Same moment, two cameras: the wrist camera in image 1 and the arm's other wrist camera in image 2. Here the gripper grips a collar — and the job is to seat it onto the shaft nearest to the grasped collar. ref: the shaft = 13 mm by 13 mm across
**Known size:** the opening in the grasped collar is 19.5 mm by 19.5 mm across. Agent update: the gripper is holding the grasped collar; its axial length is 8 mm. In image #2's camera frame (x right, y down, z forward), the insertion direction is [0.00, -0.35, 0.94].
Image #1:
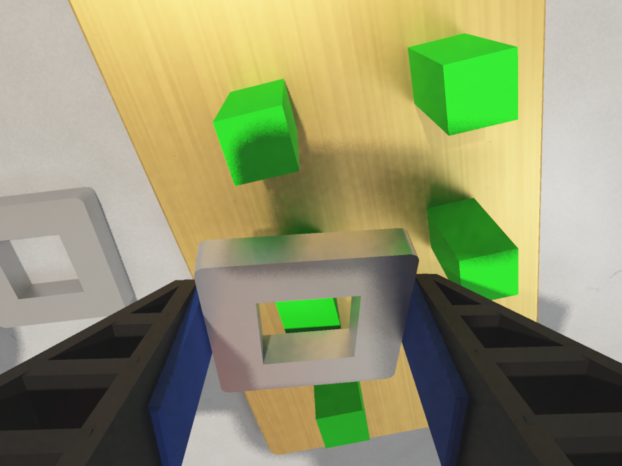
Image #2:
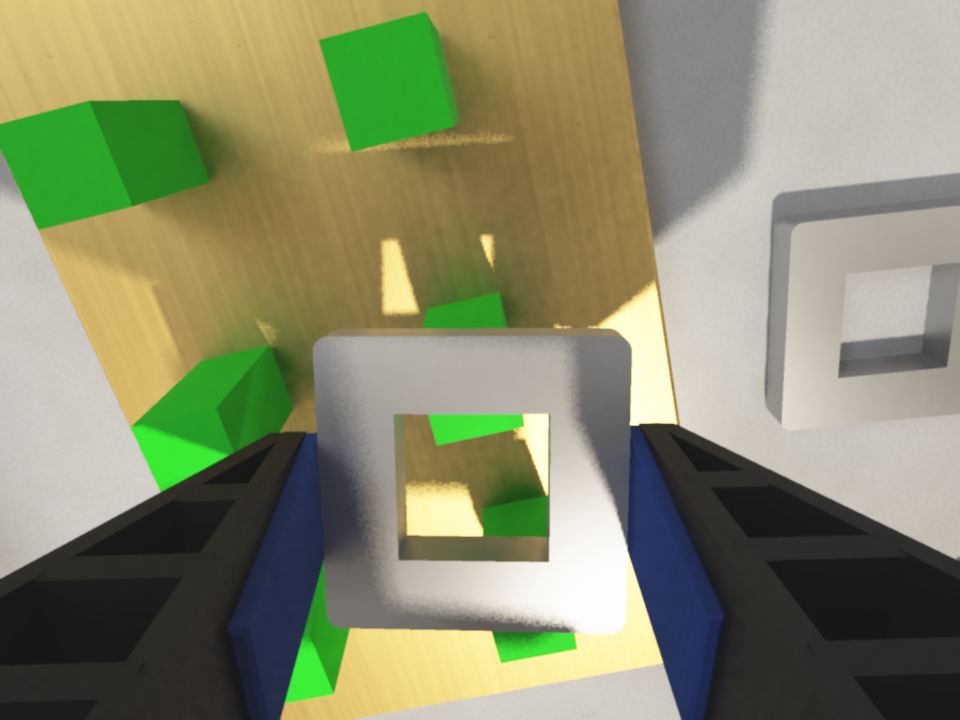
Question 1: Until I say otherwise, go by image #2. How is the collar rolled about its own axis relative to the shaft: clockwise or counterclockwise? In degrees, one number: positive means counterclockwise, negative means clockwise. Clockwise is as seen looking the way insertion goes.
-12

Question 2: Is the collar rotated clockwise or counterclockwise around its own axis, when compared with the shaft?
Clockwise
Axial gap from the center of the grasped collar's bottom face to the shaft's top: 5.7 mm

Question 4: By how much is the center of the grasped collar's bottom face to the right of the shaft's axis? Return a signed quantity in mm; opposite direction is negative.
1.1

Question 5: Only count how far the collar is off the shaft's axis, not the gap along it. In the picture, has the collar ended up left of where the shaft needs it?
No
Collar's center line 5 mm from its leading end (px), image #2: (473, 482)
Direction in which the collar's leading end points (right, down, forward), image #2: [0.05, -0.17, 0.98]
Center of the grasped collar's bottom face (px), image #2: (476, 469)

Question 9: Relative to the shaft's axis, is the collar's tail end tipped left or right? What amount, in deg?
Left, 3 deg

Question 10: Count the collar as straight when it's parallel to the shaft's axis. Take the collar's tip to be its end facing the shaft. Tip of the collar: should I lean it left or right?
Left.
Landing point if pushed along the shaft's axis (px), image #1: (304, 287)

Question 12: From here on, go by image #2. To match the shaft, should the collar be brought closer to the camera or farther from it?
Closer
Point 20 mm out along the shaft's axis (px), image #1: (312, 384)
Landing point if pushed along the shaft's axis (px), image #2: (476, 449)
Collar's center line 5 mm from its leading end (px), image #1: (307, 322)
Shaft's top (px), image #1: (308, 316)
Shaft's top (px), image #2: (469, 396)
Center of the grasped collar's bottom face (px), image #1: (305, 303)
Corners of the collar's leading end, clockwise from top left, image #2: (328, 328), (623, 327), (616, 603), (342, 598)

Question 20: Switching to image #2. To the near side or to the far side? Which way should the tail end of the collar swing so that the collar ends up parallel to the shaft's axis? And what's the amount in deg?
Far side, 11 deg

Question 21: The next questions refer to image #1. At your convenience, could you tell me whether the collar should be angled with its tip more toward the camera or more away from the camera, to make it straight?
Away

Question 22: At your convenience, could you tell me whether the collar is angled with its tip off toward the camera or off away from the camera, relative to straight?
Toward
